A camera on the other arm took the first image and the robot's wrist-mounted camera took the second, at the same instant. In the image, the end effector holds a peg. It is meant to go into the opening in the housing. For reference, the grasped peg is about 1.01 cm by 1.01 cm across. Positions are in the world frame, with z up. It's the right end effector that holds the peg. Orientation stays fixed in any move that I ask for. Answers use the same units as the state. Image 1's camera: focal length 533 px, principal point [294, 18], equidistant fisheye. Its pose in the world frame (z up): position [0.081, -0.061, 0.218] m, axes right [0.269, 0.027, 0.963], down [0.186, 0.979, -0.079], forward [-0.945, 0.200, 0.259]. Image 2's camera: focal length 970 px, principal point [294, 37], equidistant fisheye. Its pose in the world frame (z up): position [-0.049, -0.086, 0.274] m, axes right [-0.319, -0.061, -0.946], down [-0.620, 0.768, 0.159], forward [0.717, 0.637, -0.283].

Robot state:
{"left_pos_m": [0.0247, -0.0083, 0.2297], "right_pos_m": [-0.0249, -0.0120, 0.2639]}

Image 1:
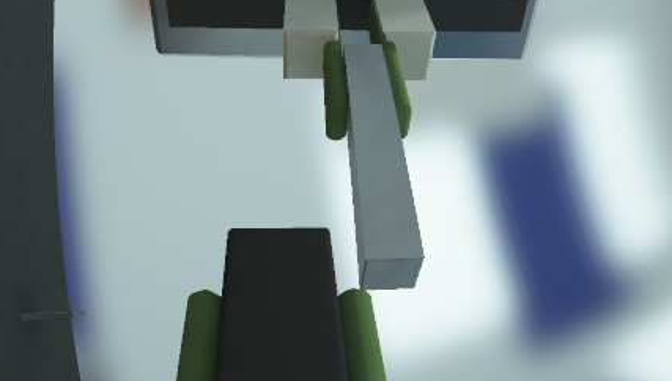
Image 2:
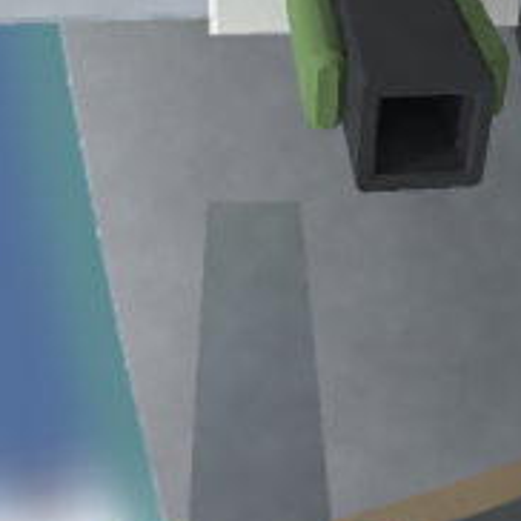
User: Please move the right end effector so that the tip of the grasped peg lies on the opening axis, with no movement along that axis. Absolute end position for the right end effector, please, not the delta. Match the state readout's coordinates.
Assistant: [-0.0279, -0.0221, 0.2451]
